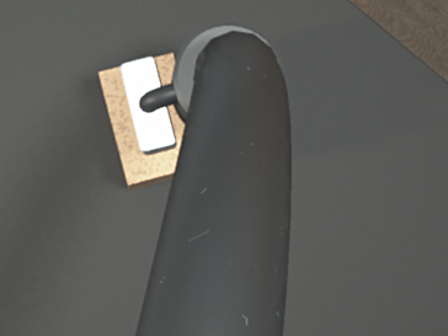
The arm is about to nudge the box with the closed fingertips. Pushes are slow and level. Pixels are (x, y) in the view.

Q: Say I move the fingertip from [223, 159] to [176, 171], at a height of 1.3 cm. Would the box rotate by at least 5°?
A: Yes.
